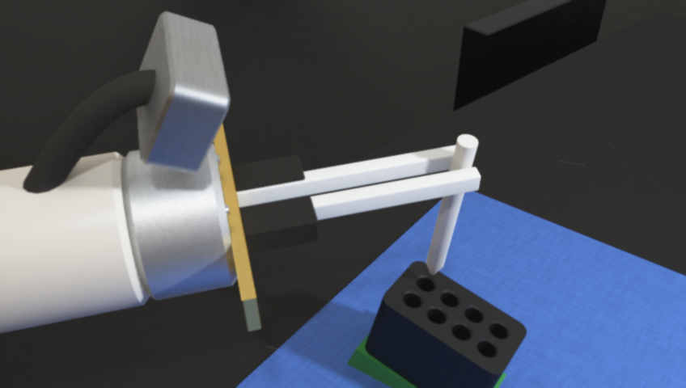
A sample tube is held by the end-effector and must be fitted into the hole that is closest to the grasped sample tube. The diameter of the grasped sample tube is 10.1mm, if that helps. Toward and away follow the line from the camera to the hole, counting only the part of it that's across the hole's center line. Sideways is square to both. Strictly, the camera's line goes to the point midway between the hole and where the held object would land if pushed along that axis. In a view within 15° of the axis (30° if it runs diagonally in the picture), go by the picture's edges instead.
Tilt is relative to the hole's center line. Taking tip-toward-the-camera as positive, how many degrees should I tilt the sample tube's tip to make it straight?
4 degrees

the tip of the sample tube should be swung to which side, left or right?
left

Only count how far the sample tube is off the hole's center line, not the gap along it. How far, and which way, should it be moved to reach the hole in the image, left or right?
0.9 mm left

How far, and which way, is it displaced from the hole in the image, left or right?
0.9 mm right
